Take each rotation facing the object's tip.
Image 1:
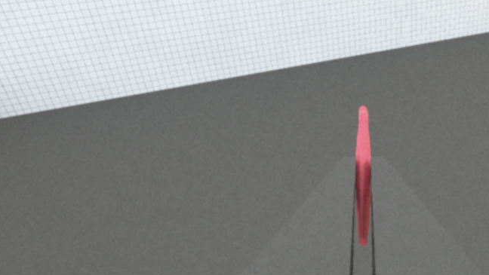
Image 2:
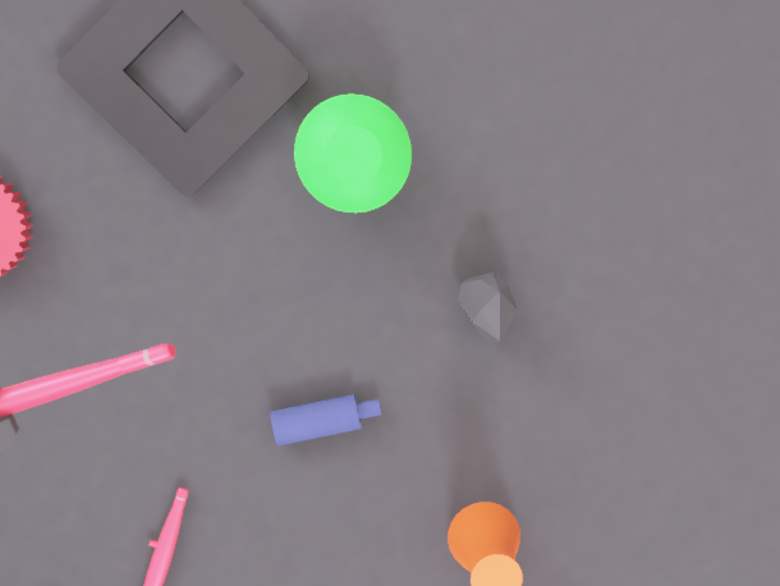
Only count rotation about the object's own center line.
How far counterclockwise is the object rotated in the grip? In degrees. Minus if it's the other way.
-16.9
